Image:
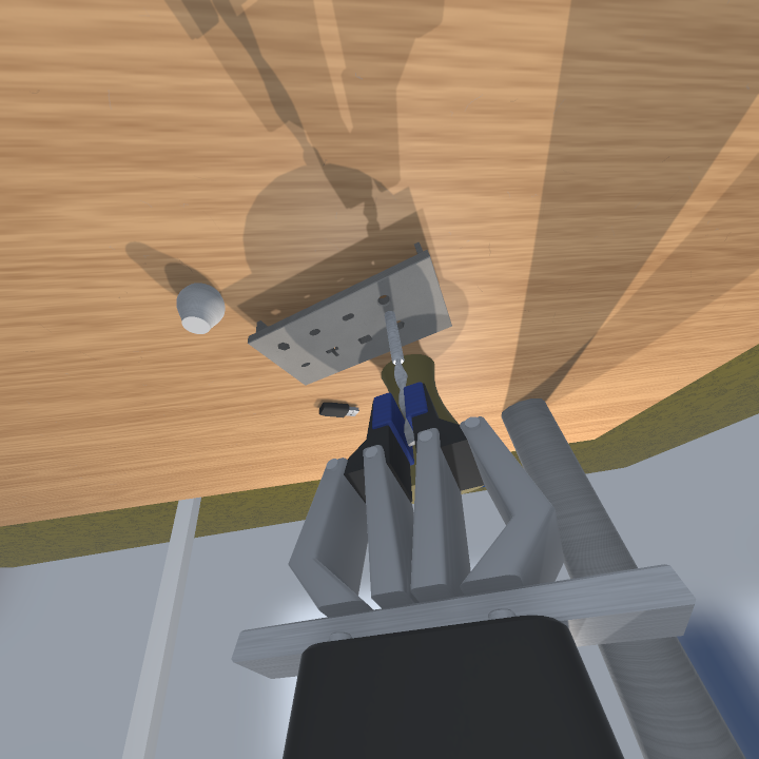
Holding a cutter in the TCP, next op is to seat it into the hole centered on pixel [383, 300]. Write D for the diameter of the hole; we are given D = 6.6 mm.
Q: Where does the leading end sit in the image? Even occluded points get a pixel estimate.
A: (389, 314)
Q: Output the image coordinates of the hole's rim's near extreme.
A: (382, 296)
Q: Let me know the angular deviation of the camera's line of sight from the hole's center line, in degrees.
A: 41.7
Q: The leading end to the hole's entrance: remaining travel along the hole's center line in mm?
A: 1.8 mm
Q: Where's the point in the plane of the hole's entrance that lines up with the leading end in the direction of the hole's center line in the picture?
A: (389, 312)
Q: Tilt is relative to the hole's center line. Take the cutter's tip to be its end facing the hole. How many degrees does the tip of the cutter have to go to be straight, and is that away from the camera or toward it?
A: 3.1°, toward the camera
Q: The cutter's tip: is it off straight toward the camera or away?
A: Away, by 3.1°.
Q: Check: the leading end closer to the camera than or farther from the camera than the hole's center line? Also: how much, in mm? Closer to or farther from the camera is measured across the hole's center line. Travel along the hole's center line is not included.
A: 9.3 mm farther
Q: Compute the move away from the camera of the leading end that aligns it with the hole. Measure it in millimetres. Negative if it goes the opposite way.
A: -9.3
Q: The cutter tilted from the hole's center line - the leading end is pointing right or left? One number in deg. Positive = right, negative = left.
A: +2.6
